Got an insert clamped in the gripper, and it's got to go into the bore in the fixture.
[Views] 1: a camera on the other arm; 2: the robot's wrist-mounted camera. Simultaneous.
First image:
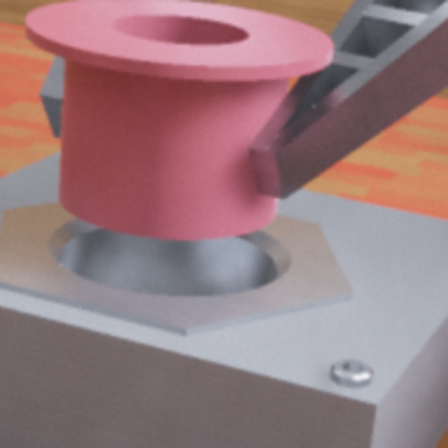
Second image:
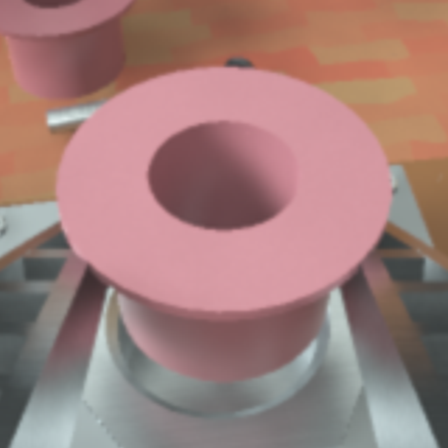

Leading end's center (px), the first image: (167, 201)
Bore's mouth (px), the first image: (170, 249)
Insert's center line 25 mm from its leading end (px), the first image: (179, 48)
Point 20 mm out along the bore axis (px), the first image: (179, 130)
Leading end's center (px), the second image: (224, 290)
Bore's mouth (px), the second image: (217, 317)
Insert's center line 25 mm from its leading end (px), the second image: (224, 186)
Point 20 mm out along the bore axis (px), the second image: (216, 244)
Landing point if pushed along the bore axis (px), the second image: (224, 317)
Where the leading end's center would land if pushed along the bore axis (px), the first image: (164, 247)

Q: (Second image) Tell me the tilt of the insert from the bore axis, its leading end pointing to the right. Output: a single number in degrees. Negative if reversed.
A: 0.0
